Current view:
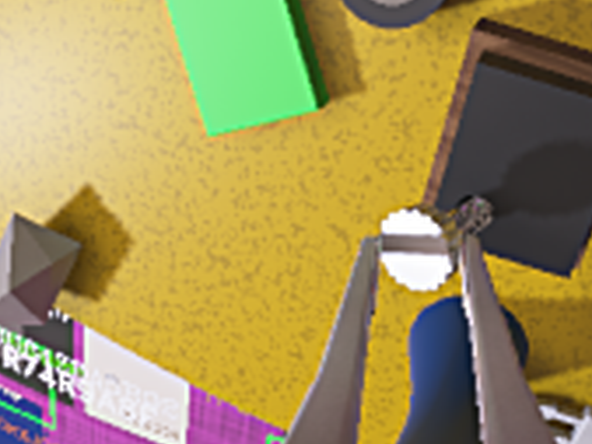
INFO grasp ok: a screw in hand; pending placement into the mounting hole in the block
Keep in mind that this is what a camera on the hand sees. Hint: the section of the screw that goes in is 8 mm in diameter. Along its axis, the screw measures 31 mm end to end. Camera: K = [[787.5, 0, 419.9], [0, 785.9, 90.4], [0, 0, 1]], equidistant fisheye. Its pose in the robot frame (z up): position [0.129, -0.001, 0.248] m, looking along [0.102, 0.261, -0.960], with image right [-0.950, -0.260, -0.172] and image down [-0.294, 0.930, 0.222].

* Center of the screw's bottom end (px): [479, 211]
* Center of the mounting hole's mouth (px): [473, 212]
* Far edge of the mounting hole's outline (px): [469, 228]
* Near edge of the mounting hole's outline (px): [478, 195]
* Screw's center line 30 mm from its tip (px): [416, 250]
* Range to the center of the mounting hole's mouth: 20.6 cm
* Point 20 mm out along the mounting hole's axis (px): [464, 243]
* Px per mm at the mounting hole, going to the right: 3.8
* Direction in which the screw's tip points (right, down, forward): [0.54, -0.17, 0.83]
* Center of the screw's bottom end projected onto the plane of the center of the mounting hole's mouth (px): [480, 207]
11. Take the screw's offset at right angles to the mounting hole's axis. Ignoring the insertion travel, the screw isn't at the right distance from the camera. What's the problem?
It's too close to the camera.
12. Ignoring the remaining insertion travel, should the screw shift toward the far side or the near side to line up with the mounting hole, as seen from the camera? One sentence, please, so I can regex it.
It should shift toward the far side.
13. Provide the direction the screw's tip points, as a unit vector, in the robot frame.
[-0.38, -0.08, -0.92]
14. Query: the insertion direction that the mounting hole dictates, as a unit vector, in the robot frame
[0.00, 0.00, -1.00]
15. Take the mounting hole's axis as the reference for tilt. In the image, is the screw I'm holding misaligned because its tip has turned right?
Yes
